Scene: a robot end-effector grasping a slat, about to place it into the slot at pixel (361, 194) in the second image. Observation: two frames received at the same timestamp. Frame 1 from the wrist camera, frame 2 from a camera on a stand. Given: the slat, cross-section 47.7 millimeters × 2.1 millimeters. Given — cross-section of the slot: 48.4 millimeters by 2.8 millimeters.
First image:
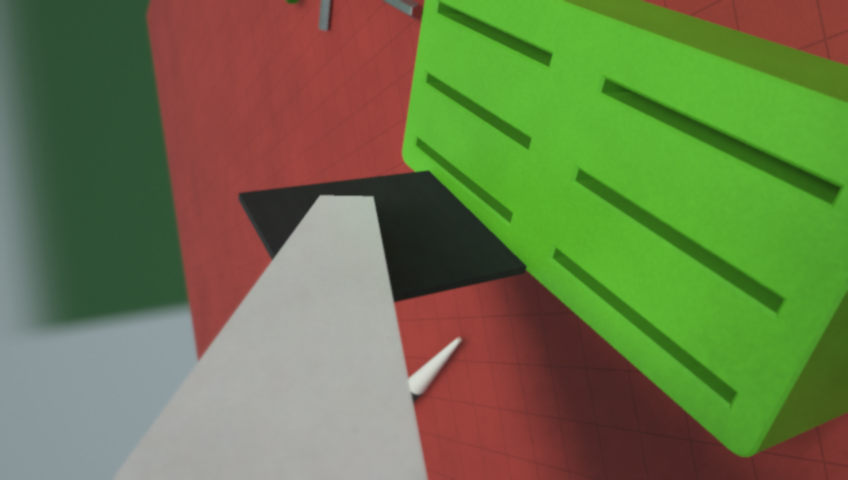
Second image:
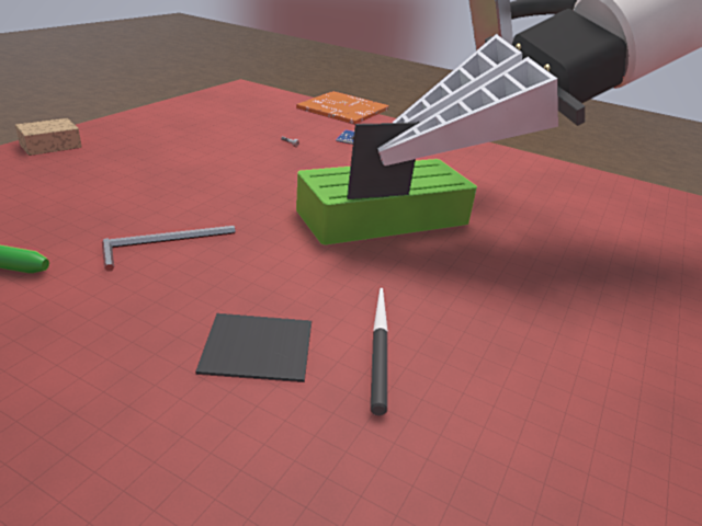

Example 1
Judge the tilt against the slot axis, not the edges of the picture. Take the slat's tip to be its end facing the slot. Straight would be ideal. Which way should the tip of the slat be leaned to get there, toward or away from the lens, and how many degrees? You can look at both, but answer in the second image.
Toward the lens, 2°

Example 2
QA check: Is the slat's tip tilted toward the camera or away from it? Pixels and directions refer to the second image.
The tip is tilted 2° away from the camera.

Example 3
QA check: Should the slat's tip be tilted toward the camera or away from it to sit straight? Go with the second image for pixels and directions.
The tip should be tilted 2° toward the camera.

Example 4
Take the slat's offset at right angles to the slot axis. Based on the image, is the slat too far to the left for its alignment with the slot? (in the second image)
No

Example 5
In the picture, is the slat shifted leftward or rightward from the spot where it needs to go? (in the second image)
It's shifted rightward.

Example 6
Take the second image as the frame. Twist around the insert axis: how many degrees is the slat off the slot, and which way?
3°, clockwise

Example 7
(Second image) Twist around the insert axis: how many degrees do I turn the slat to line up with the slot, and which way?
3°, counterclockwise

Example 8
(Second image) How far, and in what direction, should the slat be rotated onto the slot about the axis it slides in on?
3 degrees counterclockwise

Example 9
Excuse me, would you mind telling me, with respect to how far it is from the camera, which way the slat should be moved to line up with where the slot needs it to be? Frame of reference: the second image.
Farther from the camera

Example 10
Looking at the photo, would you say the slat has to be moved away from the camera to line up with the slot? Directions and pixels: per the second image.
Yes

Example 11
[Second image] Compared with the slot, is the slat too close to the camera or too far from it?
Too close
